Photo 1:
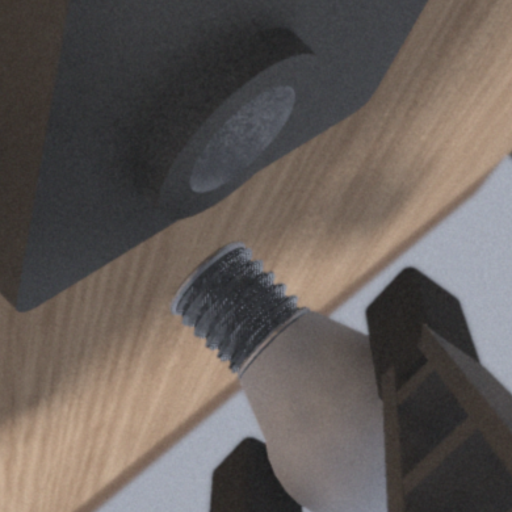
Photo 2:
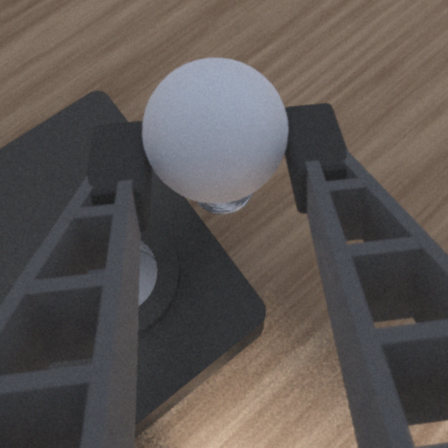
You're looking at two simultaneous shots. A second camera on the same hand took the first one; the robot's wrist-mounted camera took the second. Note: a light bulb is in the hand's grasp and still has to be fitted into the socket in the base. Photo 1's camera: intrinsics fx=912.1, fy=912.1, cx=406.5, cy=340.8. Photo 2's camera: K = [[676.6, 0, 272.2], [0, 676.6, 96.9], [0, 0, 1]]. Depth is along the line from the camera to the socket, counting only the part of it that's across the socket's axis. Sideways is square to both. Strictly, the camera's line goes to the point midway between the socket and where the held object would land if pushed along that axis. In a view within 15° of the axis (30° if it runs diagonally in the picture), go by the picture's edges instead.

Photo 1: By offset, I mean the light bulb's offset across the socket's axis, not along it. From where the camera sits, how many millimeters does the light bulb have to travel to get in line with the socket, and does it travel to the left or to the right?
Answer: 12.8 mm, to the right
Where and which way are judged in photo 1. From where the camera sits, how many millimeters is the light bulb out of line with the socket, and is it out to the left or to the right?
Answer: 12.8 mm, to the left
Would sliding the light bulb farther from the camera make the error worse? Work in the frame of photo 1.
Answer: Yes
